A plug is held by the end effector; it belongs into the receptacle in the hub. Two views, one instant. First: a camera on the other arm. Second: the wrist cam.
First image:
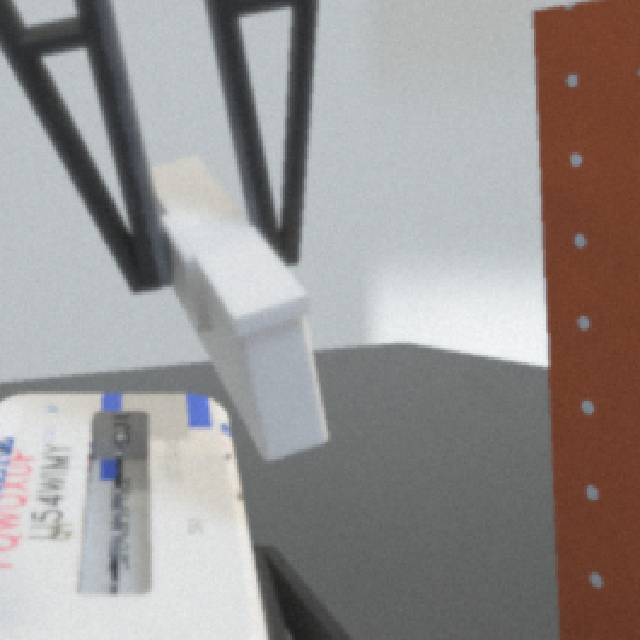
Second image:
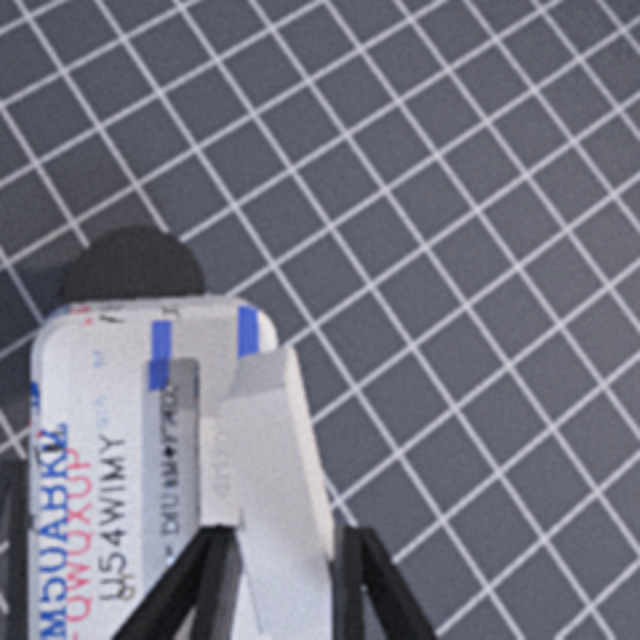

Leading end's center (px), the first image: (240,355)
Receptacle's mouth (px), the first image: (117,488)
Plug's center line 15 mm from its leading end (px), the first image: (215,240)
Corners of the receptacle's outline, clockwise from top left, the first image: (91,410), (149,410), (152,594), (73,595)
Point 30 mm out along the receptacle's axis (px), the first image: (117,229)
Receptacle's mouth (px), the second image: (171,511)
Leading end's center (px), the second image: (298,501)
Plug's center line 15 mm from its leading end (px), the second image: (293,564)
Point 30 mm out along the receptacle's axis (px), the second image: (191,588)
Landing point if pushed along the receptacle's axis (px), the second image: (279,474)
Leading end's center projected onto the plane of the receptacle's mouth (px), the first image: (238,472)
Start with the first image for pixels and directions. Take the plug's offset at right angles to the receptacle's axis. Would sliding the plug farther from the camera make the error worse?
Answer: Yes
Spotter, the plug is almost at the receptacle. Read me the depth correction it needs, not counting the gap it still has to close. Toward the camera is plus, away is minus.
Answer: +3.9 mm
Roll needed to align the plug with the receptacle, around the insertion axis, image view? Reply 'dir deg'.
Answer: cw 12
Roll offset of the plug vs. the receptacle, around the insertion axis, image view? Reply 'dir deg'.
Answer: ccw 12
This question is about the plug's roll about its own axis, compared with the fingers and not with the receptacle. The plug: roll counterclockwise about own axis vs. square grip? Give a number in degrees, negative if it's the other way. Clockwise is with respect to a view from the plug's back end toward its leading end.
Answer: 14
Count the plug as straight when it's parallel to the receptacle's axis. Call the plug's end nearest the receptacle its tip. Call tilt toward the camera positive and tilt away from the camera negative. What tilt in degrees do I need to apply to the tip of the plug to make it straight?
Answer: +11°
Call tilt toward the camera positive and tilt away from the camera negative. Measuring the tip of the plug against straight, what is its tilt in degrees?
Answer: -11°
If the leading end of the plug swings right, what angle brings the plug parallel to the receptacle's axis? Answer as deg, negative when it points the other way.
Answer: -12
